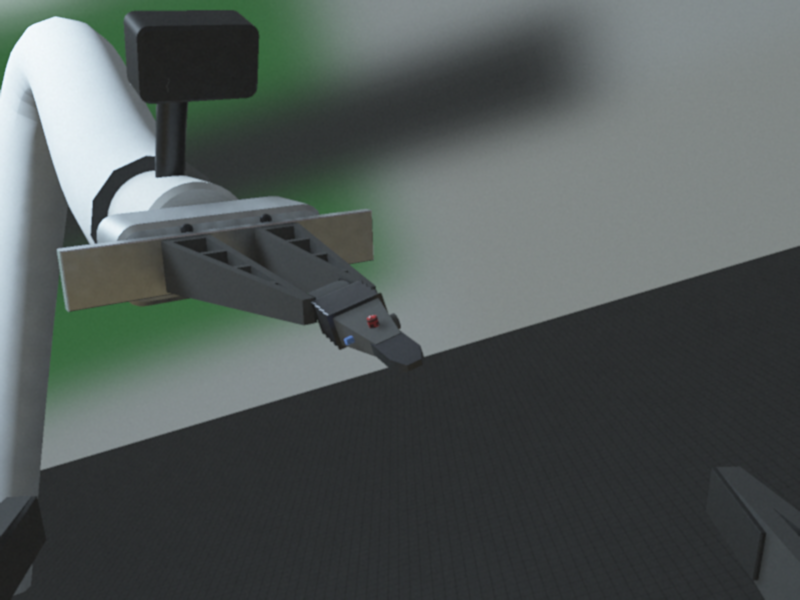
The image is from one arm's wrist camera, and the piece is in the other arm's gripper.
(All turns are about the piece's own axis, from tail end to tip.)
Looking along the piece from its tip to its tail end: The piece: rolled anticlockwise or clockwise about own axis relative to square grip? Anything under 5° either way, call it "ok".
Anticlockwise
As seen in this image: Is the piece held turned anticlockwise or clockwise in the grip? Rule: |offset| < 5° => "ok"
Anticlockwise
